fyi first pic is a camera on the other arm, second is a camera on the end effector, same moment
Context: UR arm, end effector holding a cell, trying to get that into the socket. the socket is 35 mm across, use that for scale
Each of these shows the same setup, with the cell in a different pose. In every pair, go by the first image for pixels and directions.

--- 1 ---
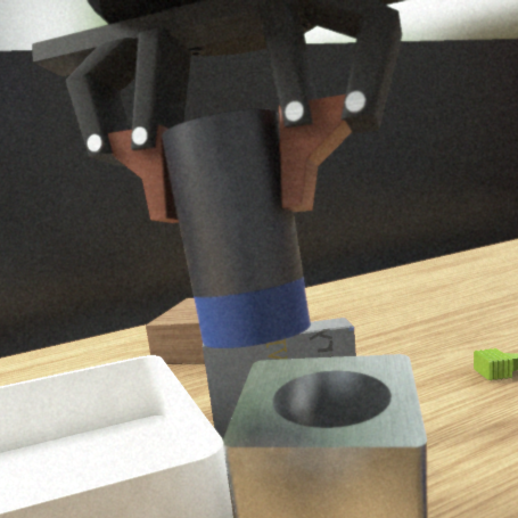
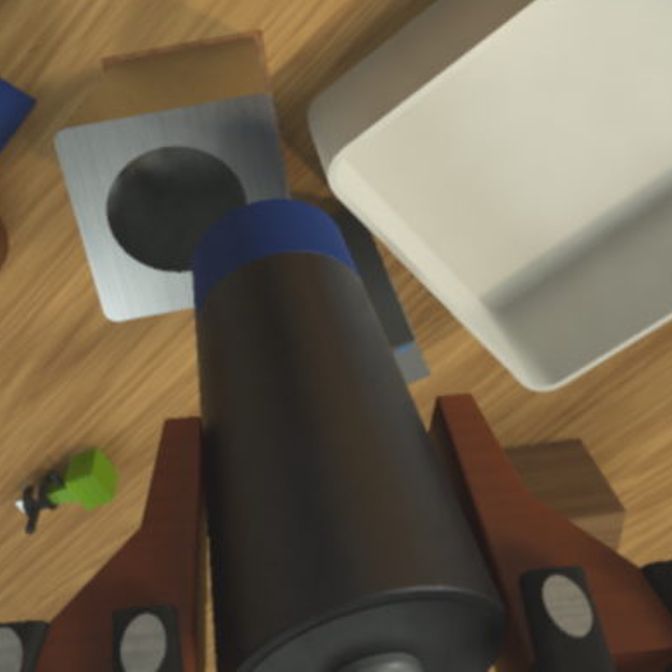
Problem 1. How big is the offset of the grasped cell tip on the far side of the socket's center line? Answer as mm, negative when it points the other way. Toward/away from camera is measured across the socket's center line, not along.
7.3
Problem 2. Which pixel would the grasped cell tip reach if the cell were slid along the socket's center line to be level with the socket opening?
(264, 391)
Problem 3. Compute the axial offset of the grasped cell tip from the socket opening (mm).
19.8

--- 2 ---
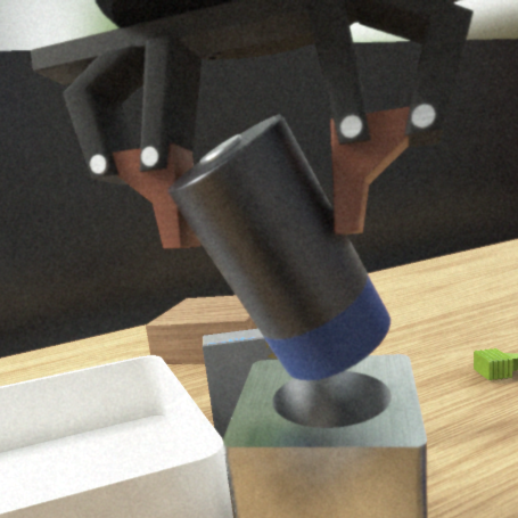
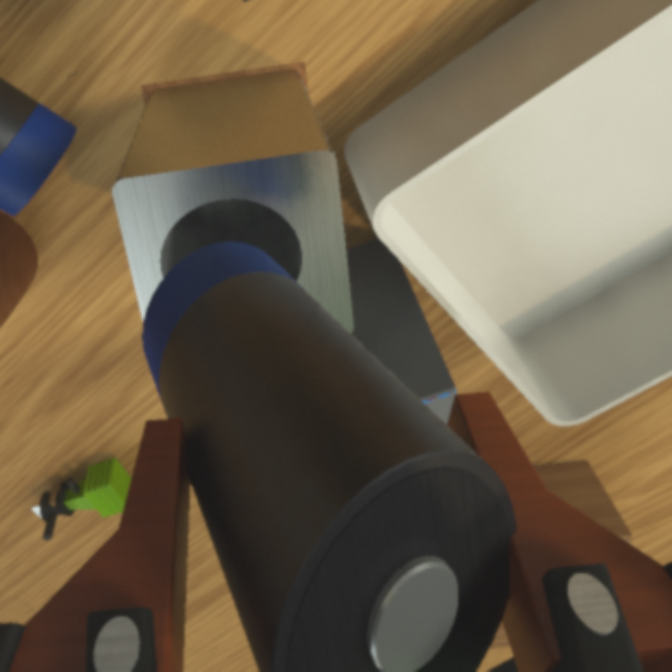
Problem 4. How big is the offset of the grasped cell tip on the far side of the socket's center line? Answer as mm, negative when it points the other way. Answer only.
-0.4
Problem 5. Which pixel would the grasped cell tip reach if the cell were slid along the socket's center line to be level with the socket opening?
(340, 396)
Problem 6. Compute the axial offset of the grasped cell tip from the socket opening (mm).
17.7
